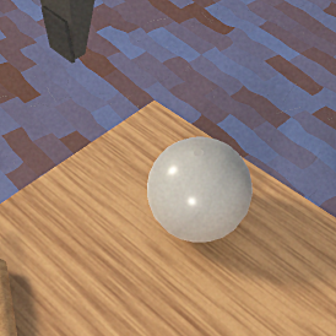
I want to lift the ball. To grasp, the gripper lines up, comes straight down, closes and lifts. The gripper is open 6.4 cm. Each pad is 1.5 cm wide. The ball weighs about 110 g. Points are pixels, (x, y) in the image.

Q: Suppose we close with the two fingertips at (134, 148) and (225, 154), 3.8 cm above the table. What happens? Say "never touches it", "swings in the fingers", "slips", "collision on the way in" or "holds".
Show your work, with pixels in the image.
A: Way in: a finger hits the ball at (225, 143).
Answer: collision on the way in
